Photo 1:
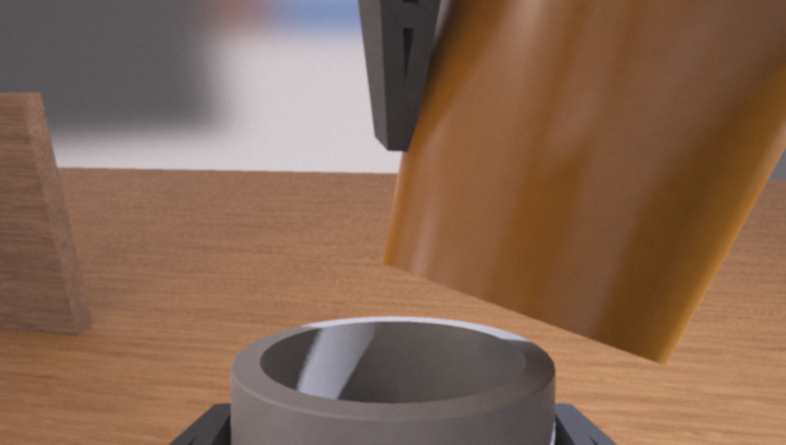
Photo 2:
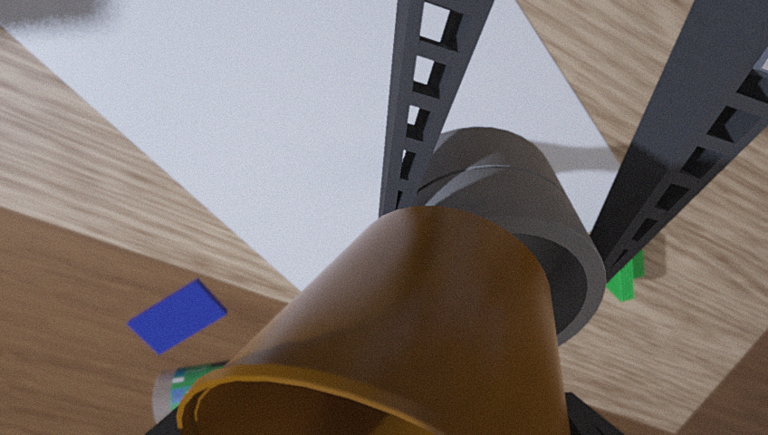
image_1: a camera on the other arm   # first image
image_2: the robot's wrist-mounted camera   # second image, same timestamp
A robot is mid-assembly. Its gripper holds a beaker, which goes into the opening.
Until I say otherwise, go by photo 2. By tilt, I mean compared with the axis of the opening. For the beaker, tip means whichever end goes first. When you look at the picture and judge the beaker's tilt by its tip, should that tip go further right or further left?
The tip should go further left.

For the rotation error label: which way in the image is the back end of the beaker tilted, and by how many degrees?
Left, 20°

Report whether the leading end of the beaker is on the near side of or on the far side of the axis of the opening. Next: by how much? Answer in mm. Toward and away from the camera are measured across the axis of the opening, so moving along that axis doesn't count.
Near side, 22 mm

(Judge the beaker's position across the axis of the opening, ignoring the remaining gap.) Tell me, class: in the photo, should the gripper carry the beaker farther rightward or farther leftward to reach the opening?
It should carry it farther rightward.

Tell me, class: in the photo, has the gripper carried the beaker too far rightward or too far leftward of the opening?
It has carried it too far leftward.

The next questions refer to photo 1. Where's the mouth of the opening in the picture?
(393, 351)

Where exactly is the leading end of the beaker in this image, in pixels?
(513, 309)

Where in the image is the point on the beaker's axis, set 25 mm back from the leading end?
(556, 181)

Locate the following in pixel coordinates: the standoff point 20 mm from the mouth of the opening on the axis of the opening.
(393, 254)

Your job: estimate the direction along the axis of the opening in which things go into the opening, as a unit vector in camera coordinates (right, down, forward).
[0.00, 1.00, 0.04]

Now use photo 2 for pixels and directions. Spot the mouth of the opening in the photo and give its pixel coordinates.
(494, 302)

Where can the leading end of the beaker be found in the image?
(445, 288)

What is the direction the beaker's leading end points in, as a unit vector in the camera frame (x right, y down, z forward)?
[0.34, -0.58, 0.74]

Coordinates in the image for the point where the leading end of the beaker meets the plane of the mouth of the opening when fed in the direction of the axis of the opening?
(440, 258)

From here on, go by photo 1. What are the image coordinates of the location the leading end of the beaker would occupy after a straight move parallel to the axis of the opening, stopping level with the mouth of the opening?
(512, 371)

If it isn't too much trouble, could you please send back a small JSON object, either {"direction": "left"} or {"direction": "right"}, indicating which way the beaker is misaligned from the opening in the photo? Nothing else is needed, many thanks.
{"direction": "right"}

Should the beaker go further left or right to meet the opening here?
left
